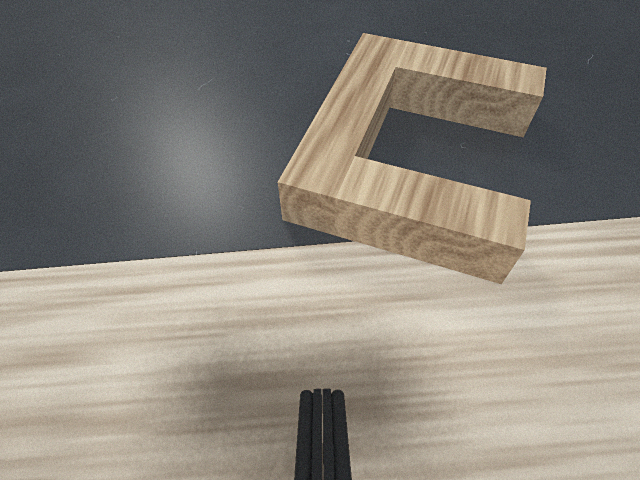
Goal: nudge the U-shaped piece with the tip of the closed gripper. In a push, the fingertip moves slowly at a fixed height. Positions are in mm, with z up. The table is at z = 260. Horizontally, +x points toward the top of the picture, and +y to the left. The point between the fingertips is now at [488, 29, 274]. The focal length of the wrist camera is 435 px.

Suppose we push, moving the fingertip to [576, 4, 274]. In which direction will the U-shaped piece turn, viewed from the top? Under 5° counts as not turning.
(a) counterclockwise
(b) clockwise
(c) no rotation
c

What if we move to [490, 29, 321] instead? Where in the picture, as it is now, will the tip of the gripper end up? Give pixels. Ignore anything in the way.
[321, 349]

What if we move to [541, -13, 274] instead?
[452, 250]

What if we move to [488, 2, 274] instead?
[427, 423]

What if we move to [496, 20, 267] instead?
[353, 399]
